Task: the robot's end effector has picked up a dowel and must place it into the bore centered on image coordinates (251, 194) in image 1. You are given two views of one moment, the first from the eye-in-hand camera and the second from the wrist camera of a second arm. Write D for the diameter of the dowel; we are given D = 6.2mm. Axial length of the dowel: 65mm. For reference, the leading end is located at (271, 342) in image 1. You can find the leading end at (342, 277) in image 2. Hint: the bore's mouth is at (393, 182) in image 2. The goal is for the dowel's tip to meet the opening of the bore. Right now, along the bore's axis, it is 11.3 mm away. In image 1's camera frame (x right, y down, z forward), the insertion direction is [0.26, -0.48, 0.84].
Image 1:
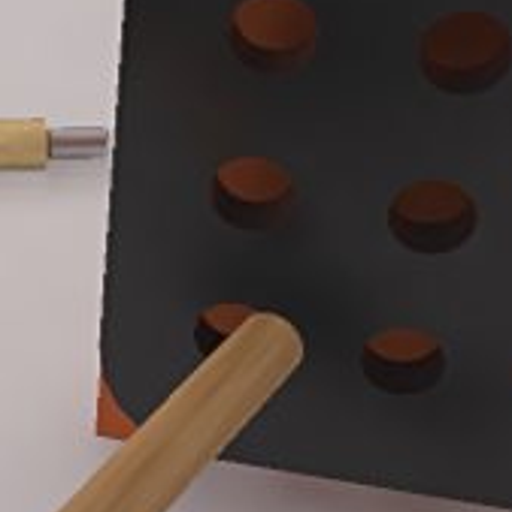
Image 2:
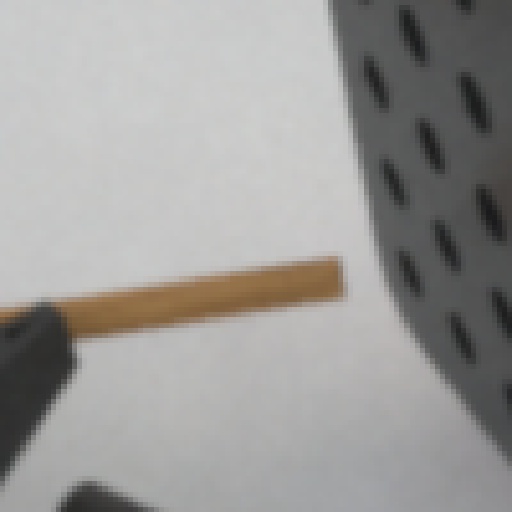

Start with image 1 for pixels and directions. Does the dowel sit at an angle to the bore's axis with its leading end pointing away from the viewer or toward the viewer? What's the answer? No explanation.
toward
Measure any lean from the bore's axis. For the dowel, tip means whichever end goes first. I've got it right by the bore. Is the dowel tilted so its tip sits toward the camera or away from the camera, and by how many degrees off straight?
Tip toward the camera, 2°
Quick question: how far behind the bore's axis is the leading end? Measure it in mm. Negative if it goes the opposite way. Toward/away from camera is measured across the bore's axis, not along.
9.2
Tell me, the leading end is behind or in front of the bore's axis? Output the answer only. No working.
behind
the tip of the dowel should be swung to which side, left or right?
left
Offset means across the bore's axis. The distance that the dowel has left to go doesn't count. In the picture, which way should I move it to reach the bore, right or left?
left
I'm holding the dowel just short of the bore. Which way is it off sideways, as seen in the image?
Right.
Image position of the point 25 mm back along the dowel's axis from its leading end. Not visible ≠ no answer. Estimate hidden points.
(134, 488)
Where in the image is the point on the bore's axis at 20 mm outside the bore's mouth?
(232, 302)
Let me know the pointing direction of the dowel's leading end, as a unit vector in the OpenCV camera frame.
[0.60, -0.41, 0.69]
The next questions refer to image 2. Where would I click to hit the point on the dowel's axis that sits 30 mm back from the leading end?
(127, 311)
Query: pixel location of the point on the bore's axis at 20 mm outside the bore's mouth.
(261, 234)
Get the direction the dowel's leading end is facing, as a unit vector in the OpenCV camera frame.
[0.98, -0.16, 0.06]
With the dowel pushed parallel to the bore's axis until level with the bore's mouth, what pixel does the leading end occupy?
(414, 247)
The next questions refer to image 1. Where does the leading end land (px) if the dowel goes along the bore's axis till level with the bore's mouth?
(279, 280)
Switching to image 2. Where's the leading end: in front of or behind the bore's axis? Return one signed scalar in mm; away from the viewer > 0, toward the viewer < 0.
3.0
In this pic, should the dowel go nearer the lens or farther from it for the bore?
Nearer
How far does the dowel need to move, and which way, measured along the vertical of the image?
9.5 mm toward the top
